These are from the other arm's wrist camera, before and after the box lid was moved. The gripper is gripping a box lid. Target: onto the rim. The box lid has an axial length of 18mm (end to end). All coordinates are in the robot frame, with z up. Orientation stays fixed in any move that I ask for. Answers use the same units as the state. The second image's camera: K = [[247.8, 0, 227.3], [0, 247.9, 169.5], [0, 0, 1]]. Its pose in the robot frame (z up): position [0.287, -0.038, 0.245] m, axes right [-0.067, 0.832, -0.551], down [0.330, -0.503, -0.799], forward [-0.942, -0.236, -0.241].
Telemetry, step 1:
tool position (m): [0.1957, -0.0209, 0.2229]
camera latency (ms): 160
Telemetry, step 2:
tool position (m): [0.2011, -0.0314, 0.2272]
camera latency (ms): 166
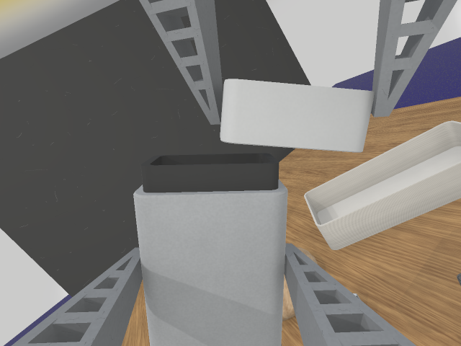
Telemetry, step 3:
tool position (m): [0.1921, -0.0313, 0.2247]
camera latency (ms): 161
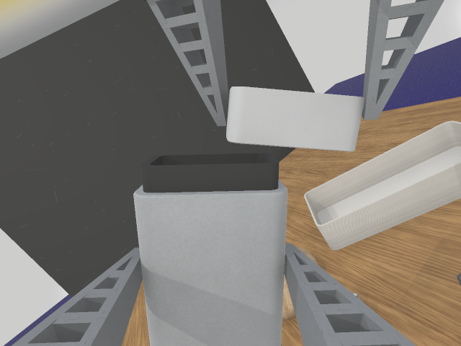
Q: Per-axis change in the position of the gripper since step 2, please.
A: [-0.0090, 0.0001, -0.0025]

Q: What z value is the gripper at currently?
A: 0.2247 m
